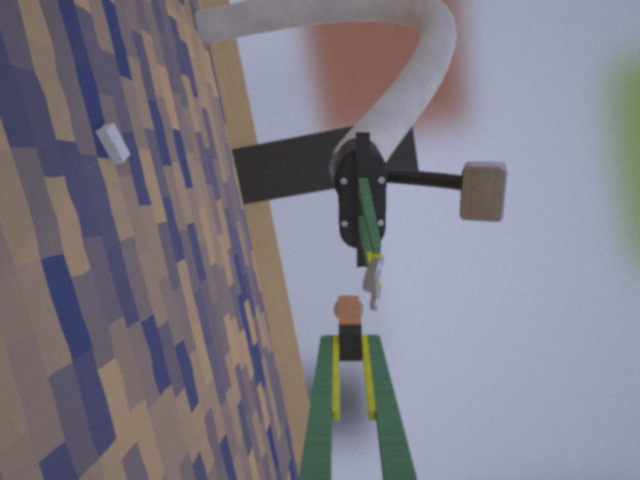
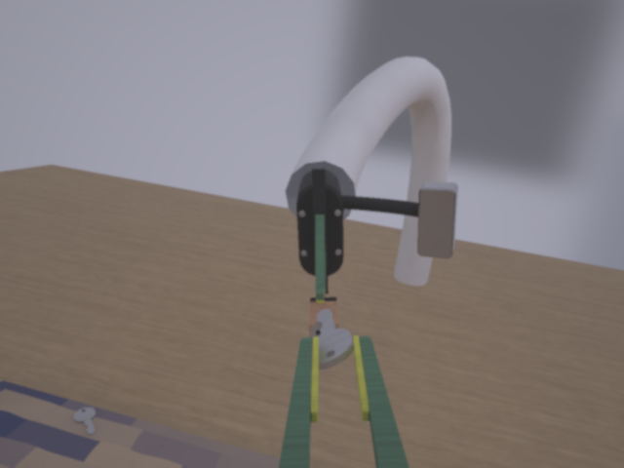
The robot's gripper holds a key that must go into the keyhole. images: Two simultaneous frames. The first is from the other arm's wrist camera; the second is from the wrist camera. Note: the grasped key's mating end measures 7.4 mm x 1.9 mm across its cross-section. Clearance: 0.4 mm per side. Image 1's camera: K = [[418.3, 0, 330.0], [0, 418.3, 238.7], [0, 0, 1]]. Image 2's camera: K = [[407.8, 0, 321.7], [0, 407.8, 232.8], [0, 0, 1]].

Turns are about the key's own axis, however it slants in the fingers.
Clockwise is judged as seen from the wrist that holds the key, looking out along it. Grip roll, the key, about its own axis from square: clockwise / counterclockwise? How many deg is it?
counterclockwise, 23 deg

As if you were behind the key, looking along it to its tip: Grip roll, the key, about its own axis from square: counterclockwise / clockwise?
counterclockwise

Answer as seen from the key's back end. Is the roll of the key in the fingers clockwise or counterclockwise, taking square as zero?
counterclockwise
